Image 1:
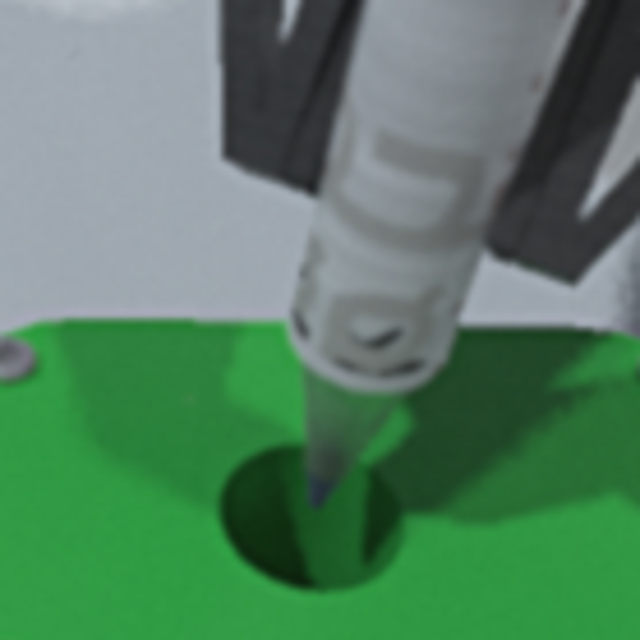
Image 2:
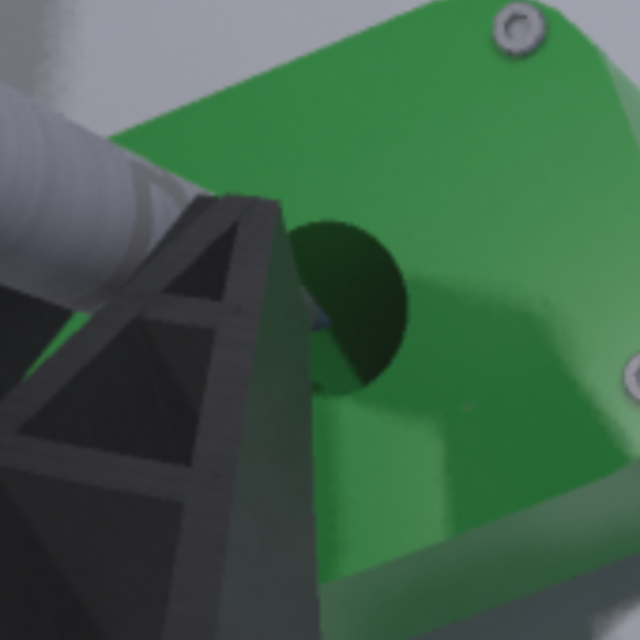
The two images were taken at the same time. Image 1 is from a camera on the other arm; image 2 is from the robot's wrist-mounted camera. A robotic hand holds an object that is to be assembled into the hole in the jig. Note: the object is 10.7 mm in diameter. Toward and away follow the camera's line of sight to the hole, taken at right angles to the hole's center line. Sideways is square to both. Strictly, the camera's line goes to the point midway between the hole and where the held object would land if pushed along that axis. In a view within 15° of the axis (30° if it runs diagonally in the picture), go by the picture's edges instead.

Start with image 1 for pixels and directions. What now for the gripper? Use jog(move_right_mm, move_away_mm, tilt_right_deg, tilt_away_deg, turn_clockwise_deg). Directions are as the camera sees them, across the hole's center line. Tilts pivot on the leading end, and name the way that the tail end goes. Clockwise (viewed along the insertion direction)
jog(-0.1, -1.2, 0, 0, 0)
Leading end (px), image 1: [316, 503]
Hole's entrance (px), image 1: [311, 515]
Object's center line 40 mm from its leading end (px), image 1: [442, 86]
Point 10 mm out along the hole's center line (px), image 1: [336, 432]
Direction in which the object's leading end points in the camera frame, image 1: [-0.01, 0.59, 0.81]
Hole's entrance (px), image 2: [325, 308]
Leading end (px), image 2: [323, 323]
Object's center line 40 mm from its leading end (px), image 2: [59, 212]
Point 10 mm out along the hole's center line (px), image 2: [271, 285]
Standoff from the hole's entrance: 0.2 mm
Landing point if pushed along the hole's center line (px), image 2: [324, 323]
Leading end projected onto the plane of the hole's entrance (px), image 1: [315, 504]
